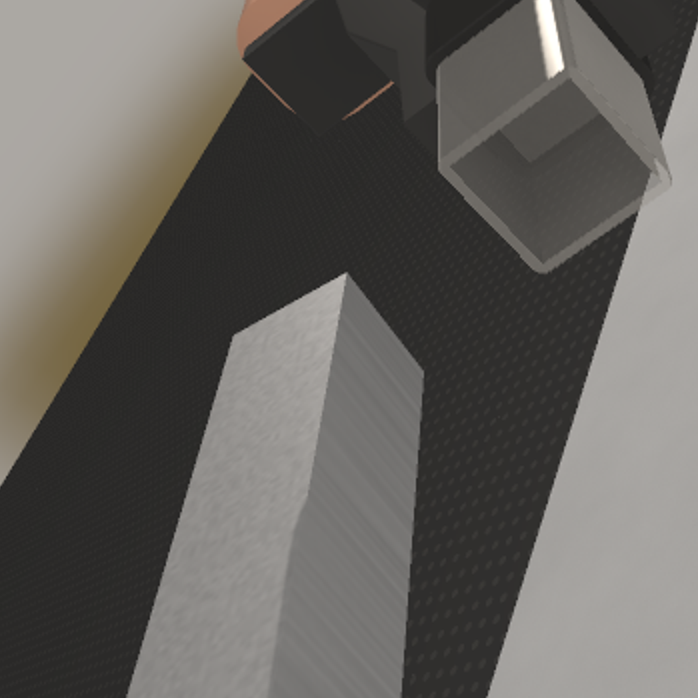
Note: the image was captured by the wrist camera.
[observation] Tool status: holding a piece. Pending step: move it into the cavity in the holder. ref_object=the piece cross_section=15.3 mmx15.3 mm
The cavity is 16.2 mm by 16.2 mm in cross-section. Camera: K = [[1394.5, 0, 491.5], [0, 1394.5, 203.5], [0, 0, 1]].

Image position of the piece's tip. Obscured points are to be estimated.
[329, 350]
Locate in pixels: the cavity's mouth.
[555, 174]
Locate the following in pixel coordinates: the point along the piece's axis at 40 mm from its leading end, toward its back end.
[284, 606]
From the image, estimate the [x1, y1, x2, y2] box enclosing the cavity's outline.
[449, 77, 661, 264]
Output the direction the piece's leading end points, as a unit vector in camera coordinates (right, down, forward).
[0.00, -0.46, 0.89]
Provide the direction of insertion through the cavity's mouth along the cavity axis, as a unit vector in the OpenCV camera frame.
[-0.04, -0.51, 0.86]
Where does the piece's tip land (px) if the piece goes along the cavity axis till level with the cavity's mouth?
[331, 336]
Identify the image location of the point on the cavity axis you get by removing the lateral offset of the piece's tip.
[557, 187]
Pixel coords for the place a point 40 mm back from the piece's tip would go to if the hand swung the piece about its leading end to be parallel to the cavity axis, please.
[300, 623]
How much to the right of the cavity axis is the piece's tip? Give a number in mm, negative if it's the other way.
-24.9
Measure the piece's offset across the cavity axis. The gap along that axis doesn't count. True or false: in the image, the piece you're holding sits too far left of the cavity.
True
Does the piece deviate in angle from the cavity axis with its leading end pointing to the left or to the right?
Right
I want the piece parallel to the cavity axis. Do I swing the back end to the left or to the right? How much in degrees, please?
Right, 2°
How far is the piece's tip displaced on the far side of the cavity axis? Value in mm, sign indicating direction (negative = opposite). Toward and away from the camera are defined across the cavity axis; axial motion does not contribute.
20.9
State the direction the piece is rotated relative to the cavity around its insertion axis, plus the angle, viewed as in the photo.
clockwise, 7°
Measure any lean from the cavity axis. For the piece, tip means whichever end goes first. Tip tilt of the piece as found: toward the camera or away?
As found, the tip is tilted 3° away from the camera.
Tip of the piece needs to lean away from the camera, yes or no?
No
